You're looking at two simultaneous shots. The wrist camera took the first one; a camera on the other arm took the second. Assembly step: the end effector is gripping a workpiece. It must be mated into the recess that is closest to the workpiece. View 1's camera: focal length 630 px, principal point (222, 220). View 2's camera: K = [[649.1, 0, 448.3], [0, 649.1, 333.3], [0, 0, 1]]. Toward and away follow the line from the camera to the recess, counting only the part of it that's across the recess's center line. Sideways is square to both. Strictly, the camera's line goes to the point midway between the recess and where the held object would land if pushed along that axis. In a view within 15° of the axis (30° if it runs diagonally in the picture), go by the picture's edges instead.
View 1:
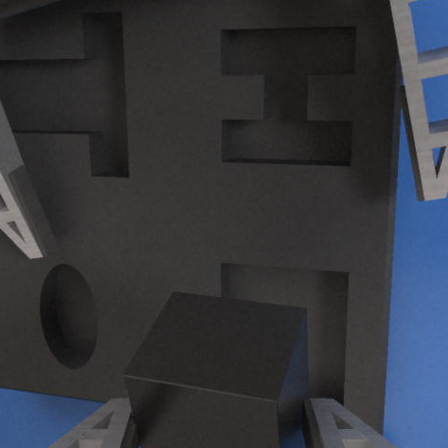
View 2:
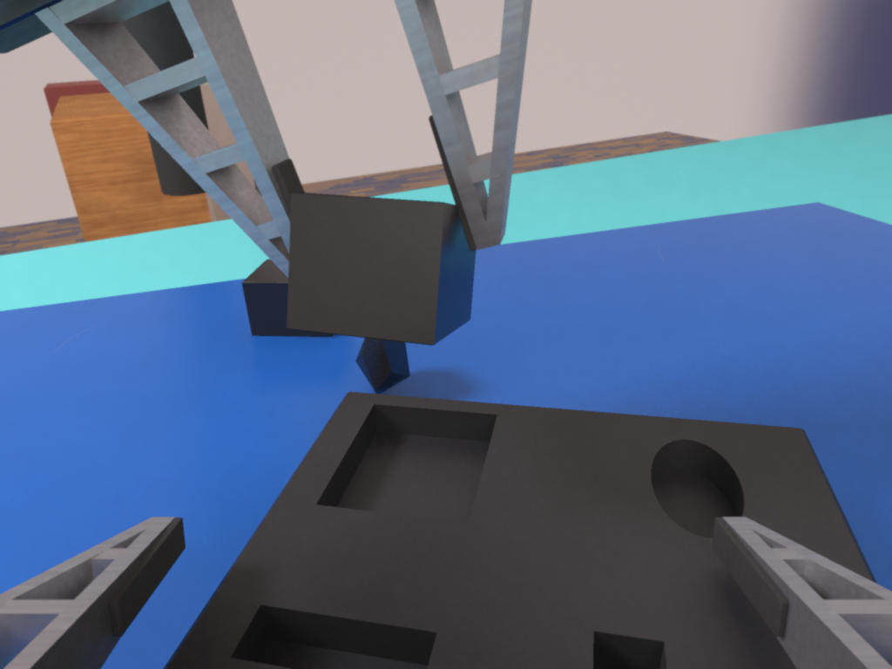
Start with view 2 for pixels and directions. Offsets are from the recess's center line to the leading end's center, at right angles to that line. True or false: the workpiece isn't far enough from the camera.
True
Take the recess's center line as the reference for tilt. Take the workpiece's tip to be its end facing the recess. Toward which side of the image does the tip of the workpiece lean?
Left
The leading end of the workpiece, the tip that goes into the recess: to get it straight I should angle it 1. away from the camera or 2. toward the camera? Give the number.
1
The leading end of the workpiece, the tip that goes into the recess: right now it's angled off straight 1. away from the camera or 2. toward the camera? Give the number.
2
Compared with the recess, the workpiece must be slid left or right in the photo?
Right
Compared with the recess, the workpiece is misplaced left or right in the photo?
Left
